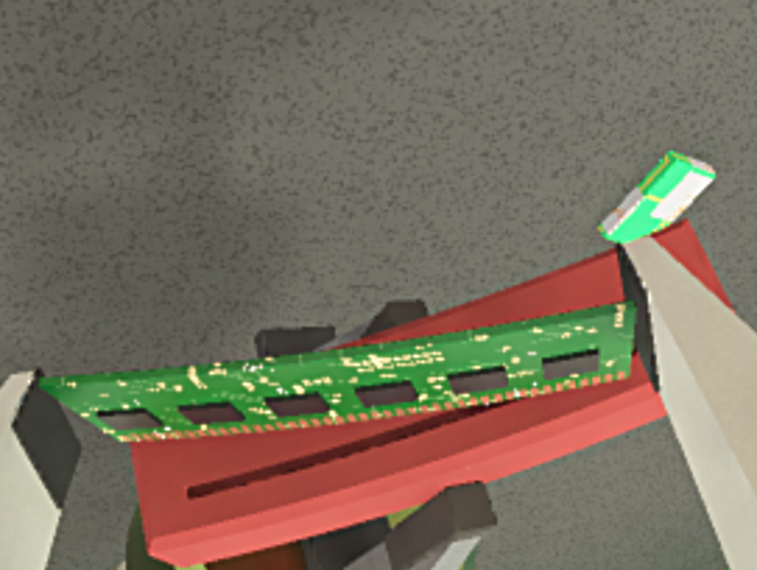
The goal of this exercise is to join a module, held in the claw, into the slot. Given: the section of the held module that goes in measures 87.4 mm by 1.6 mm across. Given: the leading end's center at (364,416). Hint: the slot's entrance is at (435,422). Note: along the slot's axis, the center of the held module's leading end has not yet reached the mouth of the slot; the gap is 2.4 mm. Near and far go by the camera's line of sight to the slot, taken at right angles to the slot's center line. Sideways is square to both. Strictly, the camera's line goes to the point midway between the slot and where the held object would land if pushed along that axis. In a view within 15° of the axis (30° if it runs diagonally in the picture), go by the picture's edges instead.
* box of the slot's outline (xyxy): [194, 326, 677, 498]
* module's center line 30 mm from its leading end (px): (320,357)
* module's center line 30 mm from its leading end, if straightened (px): (320,357)
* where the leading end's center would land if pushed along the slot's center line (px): (367,420)
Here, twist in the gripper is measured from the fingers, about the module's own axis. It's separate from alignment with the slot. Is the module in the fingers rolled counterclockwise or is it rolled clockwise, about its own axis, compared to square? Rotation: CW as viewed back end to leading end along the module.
clockwise
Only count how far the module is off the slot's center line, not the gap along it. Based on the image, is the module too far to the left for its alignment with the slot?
Yes
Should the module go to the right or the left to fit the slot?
It should go to the right.
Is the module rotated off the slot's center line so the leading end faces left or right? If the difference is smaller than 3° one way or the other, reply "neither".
neither
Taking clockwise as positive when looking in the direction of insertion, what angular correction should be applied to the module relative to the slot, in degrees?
-11.0°
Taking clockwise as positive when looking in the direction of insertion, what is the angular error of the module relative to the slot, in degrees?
11.0°
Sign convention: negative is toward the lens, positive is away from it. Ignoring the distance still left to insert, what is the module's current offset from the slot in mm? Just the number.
6.7
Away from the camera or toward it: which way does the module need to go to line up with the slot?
toward
